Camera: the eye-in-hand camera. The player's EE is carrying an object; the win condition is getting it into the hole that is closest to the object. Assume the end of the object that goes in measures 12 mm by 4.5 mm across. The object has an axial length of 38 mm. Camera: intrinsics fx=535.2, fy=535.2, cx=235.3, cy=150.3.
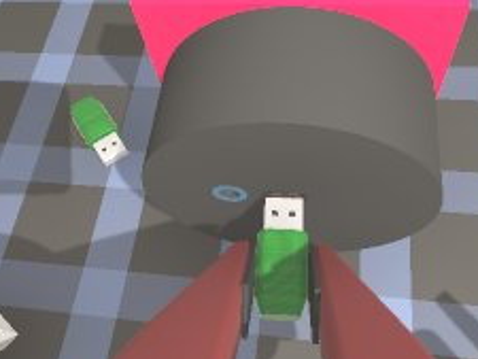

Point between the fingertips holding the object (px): [281, 263]
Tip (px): [283, 200]
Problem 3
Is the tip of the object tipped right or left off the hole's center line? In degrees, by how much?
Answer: 3° left
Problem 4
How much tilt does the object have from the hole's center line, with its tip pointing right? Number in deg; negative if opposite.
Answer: -3
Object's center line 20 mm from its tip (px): [282, 259]
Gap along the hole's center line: 1.5 mm
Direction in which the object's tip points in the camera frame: [0.07, -0.87, 0.49]
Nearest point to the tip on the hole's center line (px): [285, 201]
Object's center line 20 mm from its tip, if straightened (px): [279, 259]
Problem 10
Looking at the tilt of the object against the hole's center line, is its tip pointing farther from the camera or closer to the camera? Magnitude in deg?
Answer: 0°
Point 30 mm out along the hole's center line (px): [278, 287]
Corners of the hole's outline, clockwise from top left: [266, 192], [304, 195], [304, 201], [267, 199]
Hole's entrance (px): [285, 197]
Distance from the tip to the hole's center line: 0.8 mm
